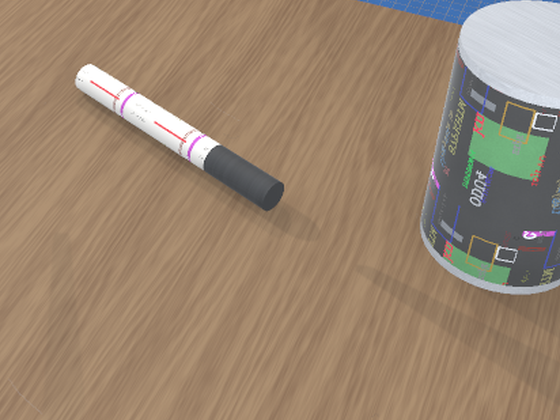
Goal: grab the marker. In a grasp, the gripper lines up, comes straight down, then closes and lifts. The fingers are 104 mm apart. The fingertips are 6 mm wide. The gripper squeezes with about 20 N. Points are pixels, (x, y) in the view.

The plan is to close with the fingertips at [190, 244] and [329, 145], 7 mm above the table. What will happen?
It's held firmly, and lifts cleanly.
